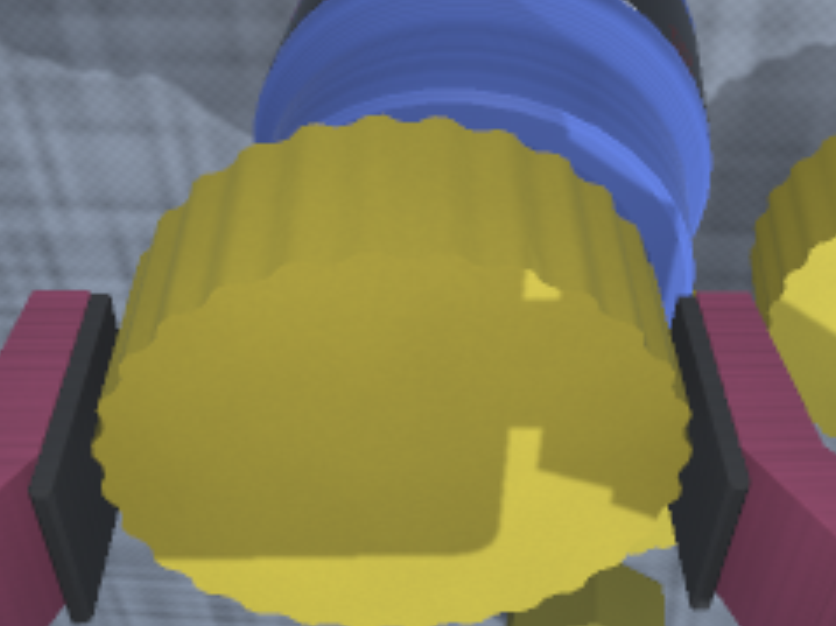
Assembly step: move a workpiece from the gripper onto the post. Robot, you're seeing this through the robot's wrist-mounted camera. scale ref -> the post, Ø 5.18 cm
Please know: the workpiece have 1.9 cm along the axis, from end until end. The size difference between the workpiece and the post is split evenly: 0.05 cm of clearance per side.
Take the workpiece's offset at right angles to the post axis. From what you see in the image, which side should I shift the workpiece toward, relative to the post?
The right
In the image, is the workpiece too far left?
Yes
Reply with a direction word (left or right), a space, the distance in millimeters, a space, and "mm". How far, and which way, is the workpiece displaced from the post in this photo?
left 6 mm
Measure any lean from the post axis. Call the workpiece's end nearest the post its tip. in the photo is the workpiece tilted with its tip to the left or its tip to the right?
left
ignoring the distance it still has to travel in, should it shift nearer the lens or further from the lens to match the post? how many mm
nearer the lens, 1 mm
